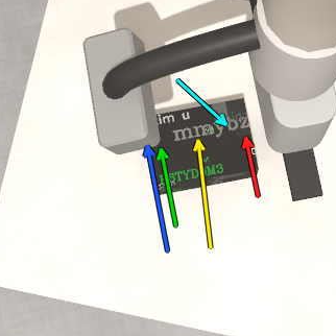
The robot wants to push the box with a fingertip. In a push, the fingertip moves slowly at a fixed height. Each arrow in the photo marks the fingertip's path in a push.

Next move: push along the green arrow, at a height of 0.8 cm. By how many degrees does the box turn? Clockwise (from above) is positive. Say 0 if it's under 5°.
41
